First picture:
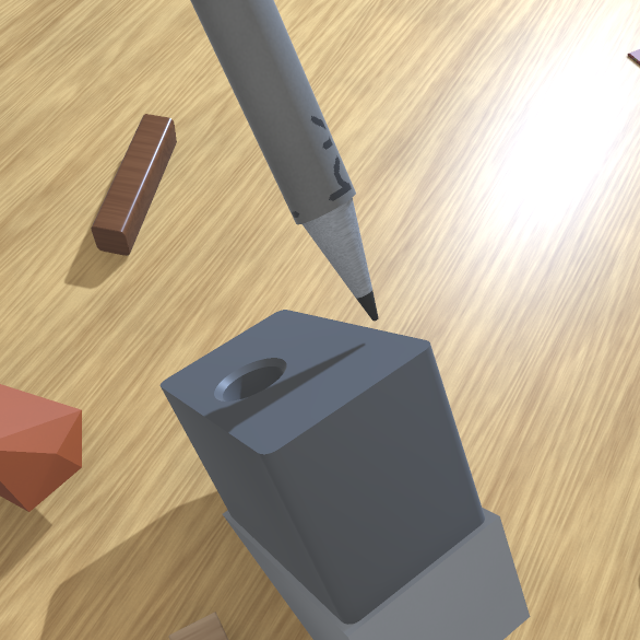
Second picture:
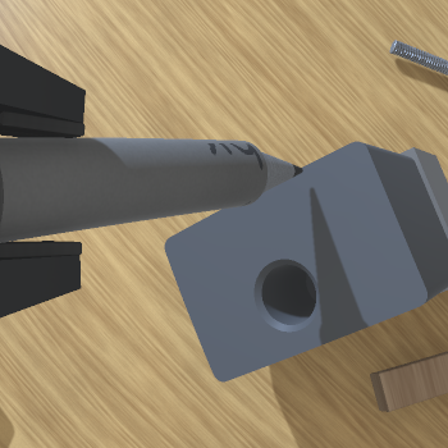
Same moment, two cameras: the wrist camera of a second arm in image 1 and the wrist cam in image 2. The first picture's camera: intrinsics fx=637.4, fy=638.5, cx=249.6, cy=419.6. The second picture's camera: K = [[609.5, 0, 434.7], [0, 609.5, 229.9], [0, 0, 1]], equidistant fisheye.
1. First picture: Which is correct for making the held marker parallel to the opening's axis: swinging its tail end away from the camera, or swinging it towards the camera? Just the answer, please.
Towards
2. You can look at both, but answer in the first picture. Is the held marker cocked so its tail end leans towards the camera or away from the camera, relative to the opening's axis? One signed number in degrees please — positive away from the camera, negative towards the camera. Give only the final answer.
4
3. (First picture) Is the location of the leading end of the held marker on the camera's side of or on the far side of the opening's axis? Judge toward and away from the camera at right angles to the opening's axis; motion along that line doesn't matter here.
Camera's side
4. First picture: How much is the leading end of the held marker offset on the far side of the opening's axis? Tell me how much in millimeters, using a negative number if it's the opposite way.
-7.3
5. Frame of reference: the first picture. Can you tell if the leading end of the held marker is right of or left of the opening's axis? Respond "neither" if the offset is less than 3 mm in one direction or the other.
Right
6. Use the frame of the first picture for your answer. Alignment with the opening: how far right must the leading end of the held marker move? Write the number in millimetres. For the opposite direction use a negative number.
-39.5
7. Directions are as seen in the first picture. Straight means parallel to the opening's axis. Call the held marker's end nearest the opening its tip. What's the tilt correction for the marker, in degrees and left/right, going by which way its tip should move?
4° left
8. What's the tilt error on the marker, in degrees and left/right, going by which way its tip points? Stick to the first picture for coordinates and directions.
4° right
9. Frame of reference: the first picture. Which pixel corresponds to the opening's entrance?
(250, 378)
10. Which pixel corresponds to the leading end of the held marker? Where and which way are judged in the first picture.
(375, 319)
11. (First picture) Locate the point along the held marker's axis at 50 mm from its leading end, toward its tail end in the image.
(297, 145)
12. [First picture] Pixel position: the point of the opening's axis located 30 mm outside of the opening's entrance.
(207, 288)
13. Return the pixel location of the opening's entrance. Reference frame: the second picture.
(286, 295)
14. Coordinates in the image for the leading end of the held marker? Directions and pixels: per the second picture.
(300, 170)
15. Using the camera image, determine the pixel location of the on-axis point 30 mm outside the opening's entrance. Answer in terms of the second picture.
(238, 310)
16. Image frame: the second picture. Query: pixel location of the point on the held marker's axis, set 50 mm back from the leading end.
(200, 175)
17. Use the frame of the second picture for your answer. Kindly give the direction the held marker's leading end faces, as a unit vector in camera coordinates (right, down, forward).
[0.27, -0.11, 0.96]
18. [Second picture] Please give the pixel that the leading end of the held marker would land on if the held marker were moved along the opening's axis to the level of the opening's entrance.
(306, 171)
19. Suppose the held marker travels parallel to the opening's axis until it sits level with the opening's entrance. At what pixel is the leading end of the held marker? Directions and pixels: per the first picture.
(380, 334)
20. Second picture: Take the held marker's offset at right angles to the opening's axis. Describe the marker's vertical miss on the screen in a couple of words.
Too far up
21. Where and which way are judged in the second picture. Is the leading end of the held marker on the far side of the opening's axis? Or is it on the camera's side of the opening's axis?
Camera's side
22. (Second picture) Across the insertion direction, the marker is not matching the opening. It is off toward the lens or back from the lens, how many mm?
Toward the lens, 12.1 mm.
